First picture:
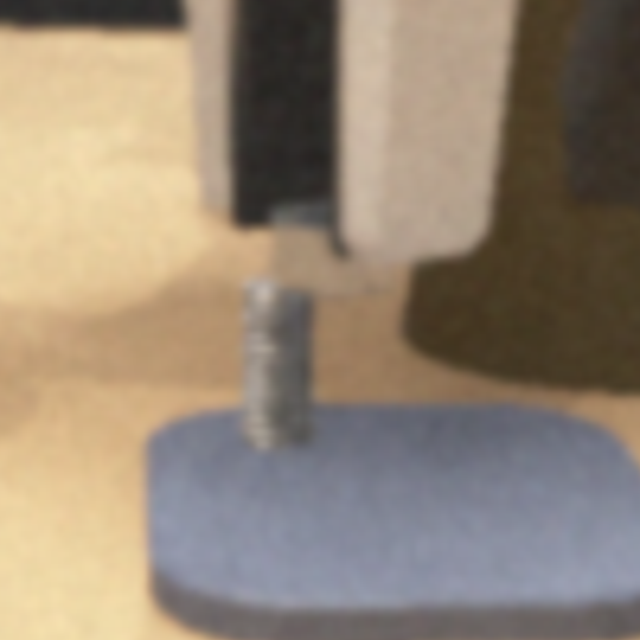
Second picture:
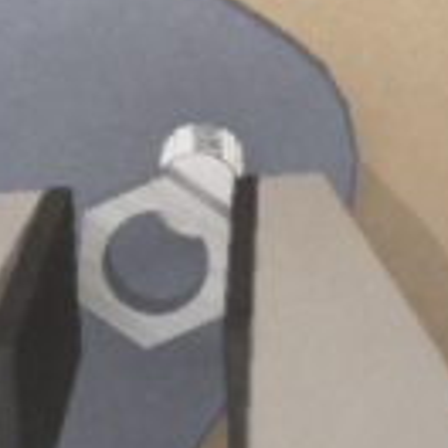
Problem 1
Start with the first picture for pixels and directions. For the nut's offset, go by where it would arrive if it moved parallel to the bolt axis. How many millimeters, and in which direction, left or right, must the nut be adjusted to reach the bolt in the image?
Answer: 4.1 mm, left
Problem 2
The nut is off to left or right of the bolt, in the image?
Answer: Right
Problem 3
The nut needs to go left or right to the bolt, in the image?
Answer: Left
